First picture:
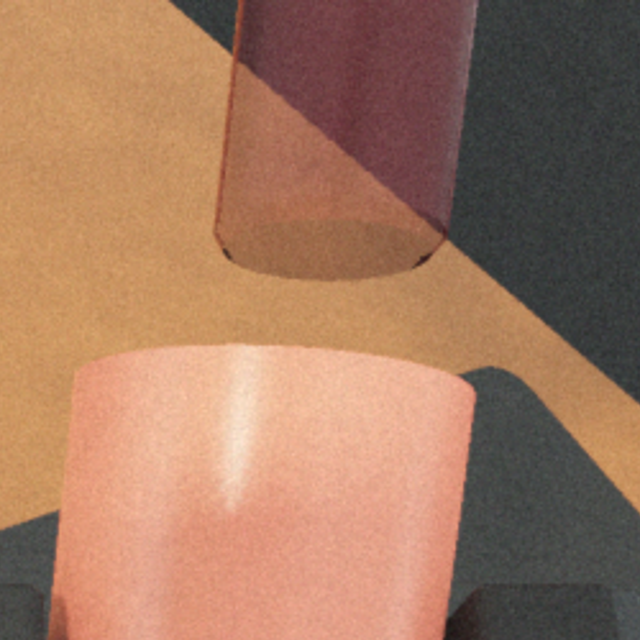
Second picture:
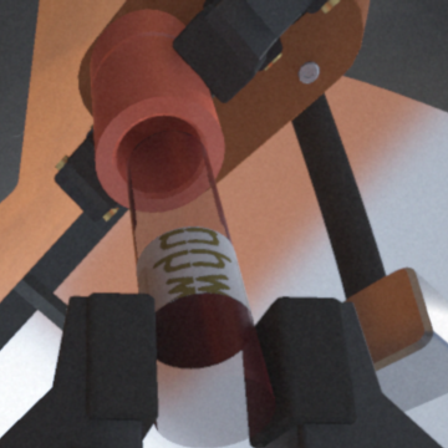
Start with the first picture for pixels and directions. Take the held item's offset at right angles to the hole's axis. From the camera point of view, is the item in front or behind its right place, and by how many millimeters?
Behind, 3.5 mm
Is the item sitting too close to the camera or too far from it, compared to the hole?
Too far
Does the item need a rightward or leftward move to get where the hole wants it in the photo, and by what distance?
Leftward, 2.6 mm
